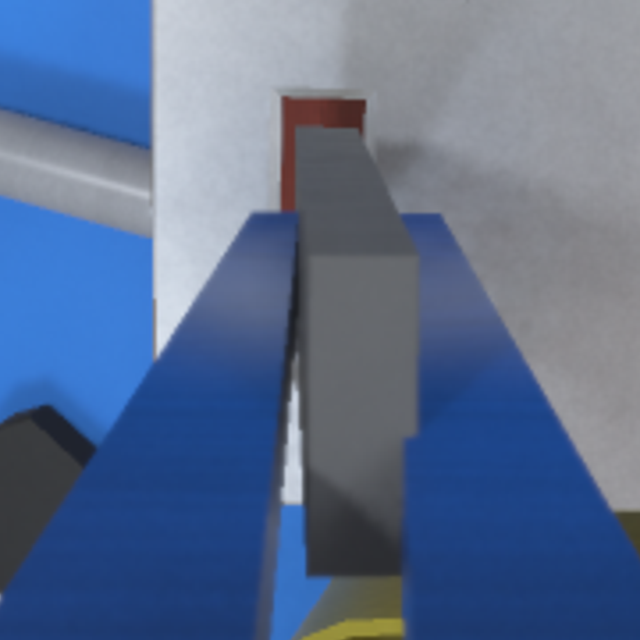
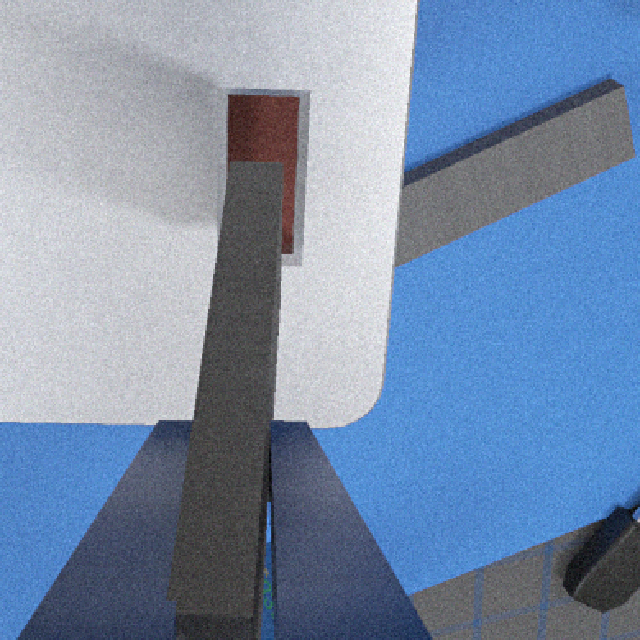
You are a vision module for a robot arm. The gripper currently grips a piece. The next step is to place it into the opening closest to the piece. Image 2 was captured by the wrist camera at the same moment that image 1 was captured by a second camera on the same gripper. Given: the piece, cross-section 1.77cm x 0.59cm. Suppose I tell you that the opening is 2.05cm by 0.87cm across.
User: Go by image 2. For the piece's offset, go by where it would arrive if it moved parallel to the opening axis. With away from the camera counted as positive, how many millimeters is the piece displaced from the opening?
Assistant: 0.8 mm
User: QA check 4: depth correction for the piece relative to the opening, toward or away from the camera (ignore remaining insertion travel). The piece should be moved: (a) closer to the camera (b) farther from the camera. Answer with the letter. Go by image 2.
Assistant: a
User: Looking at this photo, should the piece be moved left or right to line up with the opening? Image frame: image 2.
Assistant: It should be moved right.
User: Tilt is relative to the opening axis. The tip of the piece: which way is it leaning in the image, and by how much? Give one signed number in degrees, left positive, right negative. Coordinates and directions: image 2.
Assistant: -3°
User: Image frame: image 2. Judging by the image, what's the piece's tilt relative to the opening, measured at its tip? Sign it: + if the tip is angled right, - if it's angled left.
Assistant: 3°
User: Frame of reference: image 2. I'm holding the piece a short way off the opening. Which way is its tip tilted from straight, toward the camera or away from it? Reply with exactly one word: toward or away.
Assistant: toward
